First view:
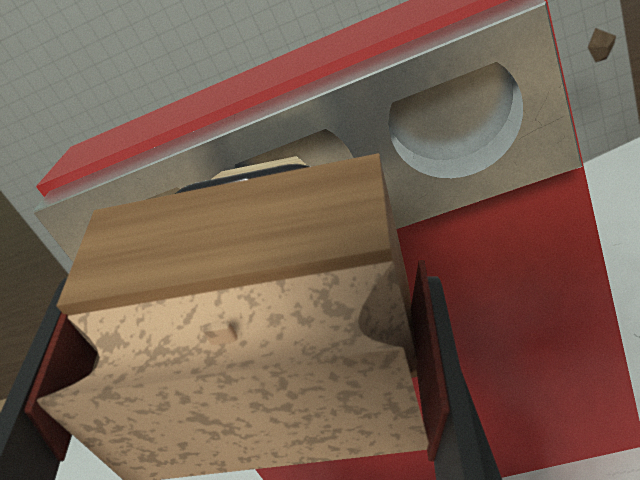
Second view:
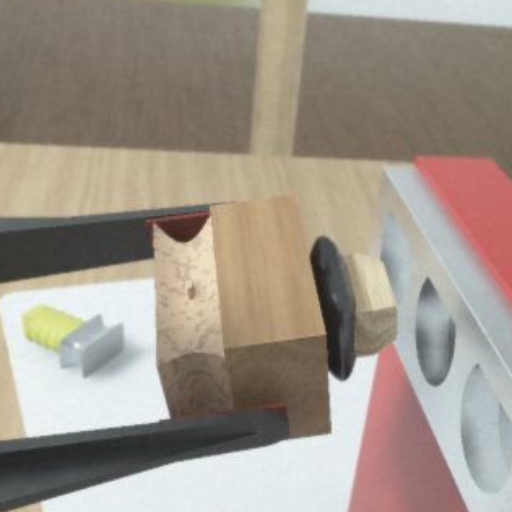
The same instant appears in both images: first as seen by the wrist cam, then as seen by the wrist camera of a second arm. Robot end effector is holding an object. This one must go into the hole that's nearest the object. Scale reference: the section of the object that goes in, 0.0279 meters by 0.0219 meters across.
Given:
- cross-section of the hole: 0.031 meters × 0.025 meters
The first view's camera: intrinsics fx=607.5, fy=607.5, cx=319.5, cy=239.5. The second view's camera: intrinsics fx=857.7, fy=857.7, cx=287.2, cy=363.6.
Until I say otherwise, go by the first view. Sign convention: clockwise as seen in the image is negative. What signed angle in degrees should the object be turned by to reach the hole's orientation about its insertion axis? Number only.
9.6

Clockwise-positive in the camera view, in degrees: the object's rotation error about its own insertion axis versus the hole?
9.6°

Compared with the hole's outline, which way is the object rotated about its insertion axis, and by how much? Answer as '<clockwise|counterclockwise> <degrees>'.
clockwise 9.6

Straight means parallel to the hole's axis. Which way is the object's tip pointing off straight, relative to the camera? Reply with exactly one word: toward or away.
toward

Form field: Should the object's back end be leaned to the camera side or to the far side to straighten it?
The back end should be leaned 10.7° to the camera side.

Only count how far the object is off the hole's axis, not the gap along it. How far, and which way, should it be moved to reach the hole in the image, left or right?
7 mm right

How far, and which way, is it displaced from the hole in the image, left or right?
7 mm left

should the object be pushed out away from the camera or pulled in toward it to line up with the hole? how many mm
pushed out away from the camera, 4 mm

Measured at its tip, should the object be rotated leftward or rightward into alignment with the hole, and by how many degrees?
Rightward, 3.9°

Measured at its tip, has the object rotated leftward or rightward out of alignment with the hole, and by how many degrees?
Leftward, 3.9°

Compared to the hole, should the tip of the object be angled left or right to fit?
Right.
